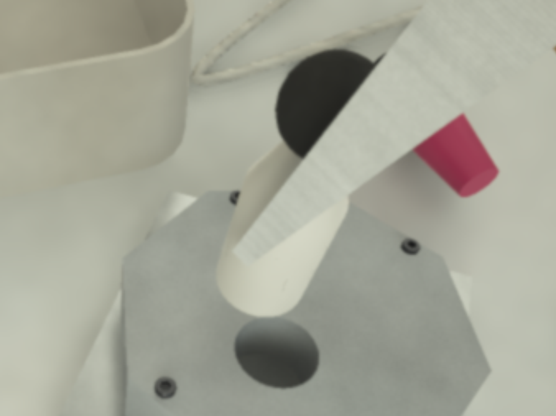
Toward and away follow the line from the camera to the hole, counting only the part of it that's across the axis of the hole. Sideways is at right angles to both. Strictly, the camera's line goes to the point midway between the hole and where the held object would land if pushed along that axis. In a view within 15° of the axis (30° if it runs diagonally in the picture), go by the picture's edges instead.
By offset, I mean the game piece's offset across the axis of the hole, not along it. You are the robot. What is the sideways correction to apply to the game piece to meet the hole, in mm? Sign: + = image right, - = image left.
+11.6 mm
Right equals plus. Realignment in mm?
11.6 mm
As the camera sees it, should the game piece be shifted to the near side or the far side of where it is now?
the near side
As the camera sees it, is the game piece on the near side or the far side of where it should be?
the far side
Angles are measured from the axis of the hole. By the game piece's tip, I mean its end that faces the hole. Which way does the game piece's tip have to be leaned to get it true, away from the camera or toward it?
Toward
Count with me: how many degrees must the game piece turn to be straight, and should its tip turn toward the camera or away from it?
4 degrees, toward the camera.
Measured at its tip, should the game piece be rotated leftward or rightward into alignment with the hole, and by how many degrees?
Rightward, 4°
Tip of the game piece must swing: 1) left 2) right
2
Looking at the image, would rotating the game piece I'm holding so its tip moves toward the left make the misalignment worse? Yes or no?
Yes
